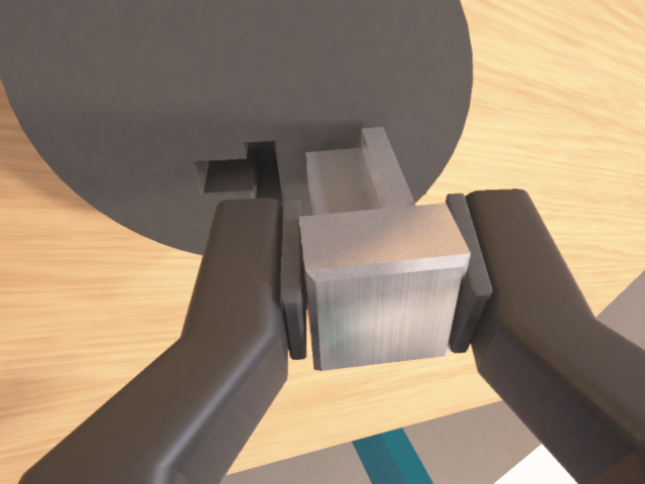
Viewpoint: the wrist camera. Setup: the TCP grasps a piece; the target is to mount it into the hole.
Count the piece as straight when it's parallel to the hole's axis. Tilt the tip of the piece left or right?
Right

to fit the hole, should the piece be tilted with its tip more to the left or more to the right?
right

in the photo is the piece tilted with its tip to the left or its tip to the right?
left

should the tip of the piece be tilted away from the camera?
no

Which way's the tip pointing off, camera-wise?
Away from the camera.

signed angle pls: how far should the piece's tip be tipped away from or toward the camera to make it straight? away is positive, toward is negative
-7.7°

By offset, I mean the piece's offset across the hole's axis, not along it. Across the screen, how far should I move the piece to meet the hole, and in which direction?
19.7 mm to the left

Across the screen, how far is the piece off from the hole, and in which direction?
19.7 mm to the right

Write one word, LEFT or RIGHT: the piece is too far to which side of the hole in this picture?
RIGHT

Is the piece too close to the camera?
Yes.
